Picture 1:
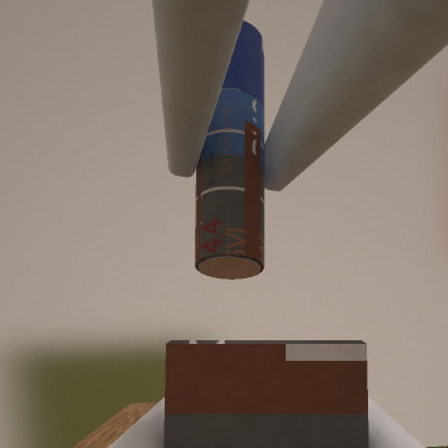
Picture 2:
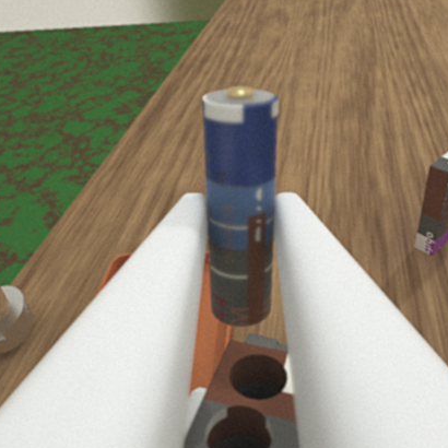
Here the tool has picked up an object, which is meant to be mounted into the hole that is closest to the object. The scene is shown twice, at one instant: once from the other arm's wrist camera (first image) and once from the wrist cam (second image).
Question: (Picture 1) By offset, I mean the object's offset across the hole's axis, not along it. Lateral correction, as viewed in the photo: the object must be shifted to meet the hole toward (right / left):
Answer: Right
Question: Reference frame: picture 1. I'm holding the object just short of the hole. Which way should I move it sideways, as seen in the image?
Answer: Right.
